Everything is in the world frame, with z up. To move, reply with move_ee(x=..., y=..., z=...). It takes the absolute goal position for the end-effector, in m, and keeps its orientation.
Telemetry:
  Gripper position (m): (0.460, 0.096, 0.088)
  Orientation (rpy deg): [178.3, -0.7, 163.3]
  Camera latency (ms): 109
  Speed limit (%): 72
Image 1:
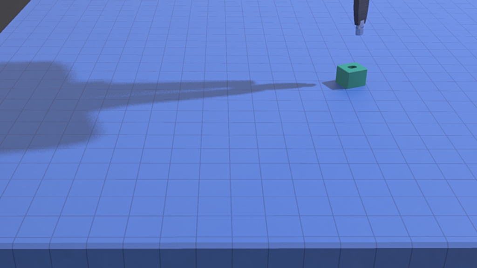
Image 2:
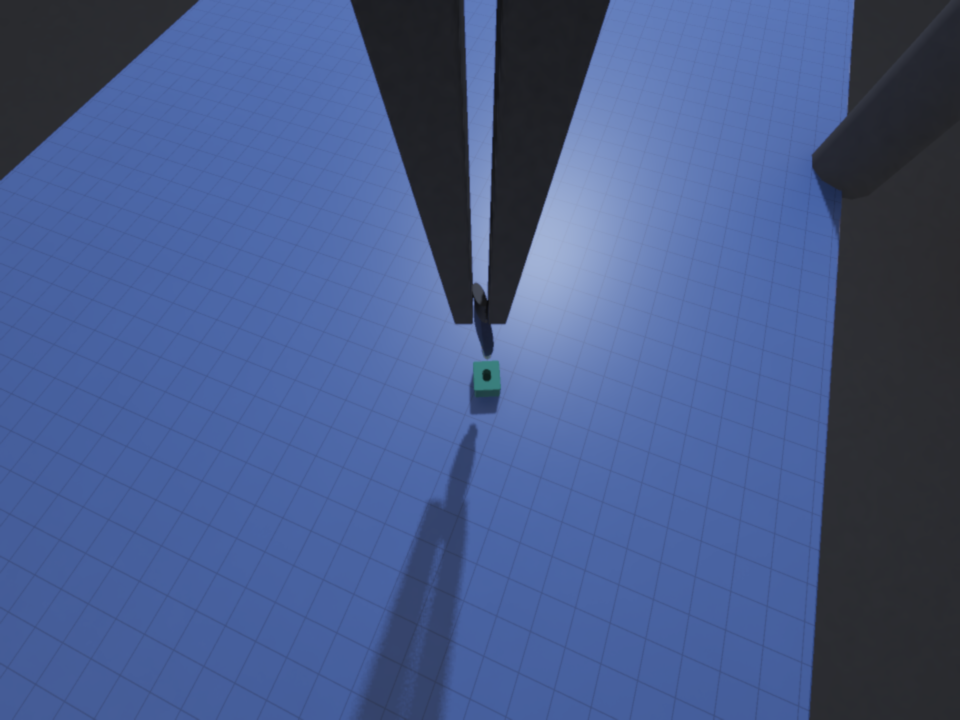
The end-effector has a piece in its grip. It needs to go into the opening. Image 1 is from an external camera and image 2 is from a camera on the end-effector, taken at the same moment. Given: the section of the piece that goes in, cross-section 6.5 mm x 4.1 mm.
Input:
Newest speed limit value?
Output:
72%
